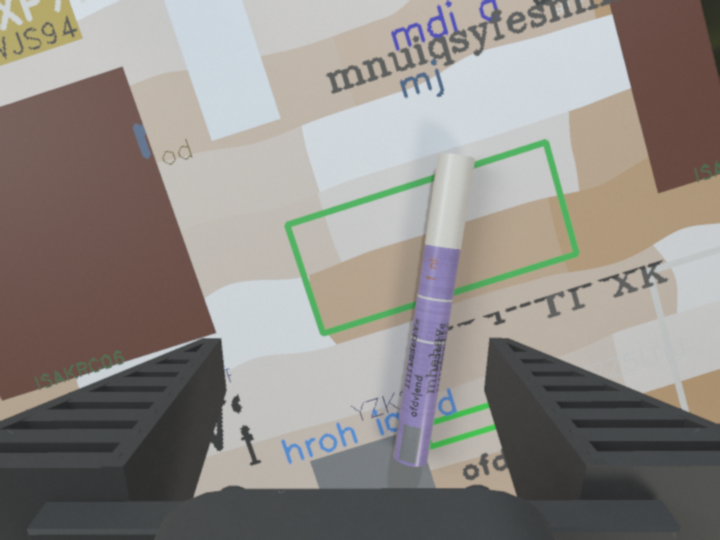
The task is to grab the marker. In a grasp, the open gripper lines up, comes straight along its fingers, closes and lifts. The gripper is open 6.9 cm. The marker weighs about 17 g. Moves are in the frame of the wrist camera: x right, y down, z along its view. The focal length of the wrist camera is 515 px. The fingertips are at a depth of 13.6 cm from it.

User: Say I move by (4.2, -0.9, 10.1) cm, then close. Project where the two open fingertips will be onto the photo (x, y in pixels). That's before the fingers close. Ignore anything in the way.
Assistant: (373, 303) and (523, 303)

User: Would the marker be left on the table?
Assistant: No.

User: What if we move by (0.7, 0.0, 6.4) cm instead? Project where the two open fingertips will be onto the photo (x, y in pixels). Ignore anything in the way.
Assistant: (285, 334) and (462, 334)

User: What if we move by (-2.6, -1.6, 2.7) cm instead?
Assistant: (166, 299) and (384, 299)

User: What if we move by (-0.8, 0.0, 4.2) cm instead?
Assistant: (232, 342) and (433, 342)

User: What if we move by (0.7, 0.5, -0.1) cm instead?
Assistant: (250, 385) and (514, 384)

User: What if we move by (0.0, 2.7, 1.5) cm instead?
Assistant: (237, 446) and (473, 446)

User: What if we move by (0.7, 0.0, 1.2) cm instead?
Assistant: (259, 356) and (499, 356)

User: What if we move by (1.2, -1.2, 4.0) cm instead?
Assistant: (290, 308) and (492, 308)
